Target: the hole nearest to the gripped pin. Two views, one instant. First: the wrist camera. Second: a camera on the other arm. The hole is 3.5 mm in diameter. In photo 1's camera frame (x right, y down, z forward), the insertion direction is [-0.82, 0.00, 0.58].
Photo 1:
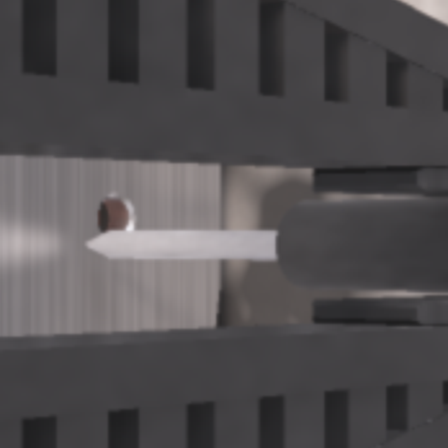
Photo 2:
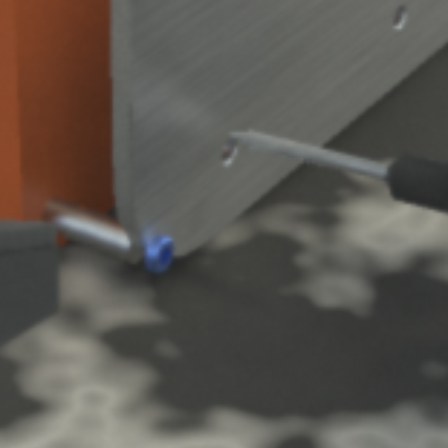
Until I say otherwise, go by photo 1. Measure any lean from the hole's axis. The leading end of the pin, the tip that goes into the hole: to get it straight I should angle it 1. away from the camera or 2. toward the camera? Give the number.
2

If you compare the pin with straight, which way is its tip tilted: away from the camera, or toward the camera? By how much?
Away from the camera, 5 degrees

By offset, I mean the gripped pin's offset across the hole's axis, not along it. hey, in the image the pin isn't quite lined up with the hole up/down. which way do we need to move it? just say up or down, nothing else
up

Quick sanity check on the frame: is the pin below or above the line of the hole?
Below

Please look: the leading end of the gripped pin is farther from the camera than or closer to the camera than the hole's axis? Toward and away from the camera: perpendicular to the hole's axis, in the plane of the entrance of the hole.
closer
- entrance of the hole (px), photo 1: [116, 218]
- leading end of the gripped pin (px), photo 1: [87, 244]
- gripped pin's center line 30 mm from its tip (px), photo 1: [342, 245]
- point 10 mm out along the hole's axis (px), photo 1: [200, 217]
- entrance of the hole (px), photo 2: [229, 150]
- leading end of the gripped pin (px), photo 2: [229, 133]
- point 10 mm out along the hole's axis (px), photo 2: [292, 171]
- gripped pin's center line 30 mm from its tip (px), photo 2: [427, 183]
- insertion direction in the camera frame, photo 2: [-0.79, -0.26, 0.55]
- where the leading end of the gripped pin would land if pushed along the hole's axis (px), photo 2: [221, 131]
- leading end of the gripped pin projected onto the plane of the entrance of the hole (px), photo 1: [76, 244]

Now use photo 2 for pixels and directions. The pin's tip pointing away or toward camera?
away

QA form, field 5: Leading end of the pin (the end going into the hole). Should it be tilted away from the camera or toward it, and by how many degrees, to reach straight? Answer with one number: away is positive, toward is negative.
-3°
